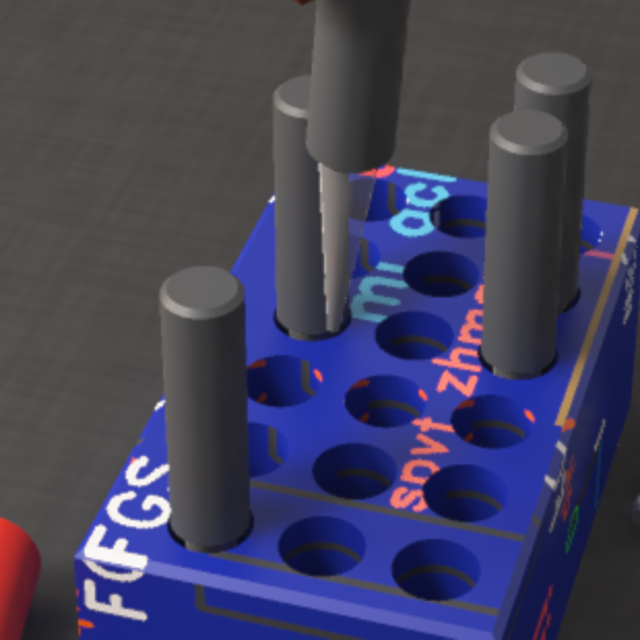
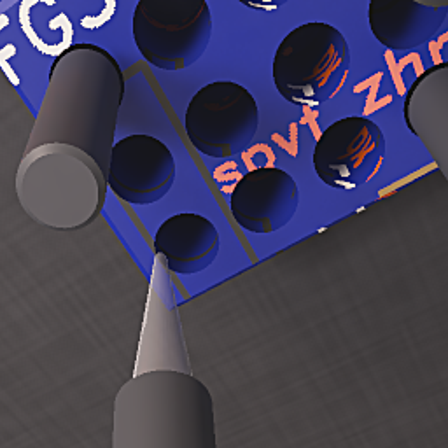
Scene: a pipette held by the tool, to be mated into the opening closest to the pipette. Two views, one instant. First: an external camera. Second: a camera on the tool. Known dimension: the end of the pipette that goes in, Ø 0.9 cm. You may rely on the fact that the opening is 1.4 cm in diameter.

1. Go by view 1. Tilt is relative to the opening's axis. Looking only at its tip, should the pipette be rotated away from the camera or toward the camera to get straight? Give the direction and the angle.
Toward the camera, 3.0°

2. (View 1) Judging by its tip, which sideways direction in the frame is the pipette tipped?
Left

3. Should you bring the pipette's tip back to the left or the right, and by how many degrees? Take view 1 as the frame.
The right, 4.0°

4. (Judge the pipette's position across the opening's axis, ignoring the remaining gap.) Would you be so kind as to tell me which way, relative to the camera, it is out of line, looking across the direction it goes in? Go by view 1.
Away from the camera

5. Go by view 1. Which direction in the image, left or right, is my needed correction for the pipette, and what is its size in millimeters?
Left, 1.8 mm
